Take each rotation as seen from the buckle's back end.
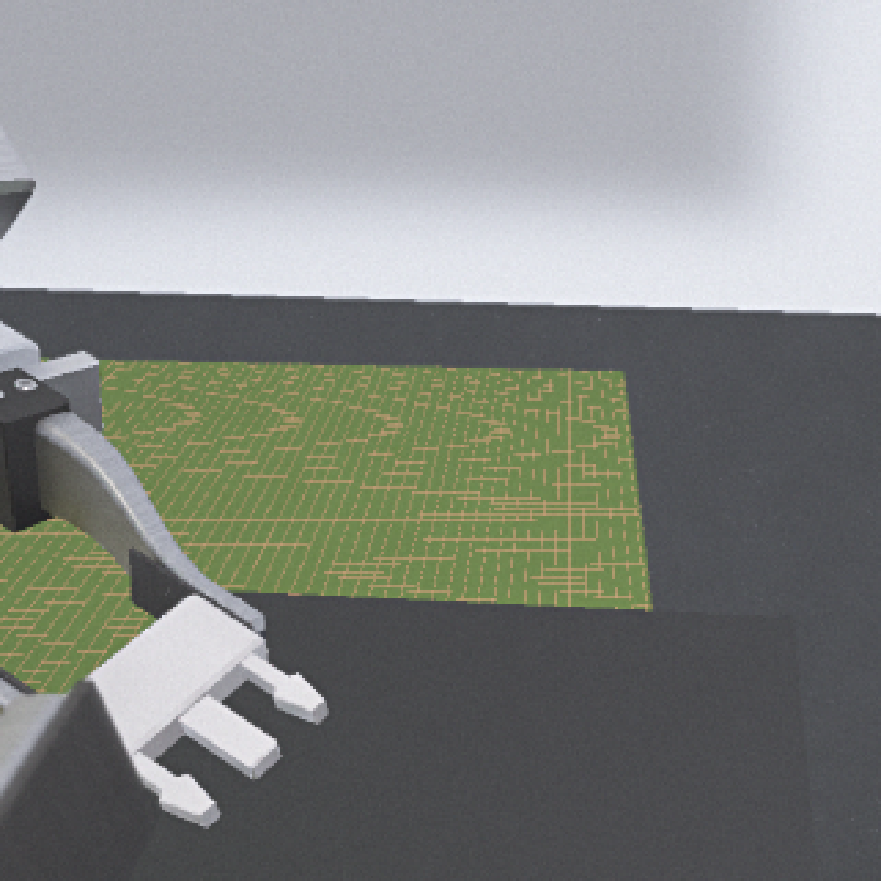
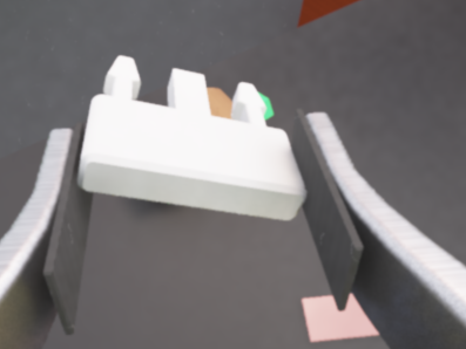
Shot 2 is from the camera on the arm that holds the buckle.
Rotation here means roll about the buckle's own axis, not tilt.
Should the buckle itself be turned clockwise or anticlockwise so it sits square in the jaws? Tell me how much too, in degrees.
Anticlockwise, 17 degrees
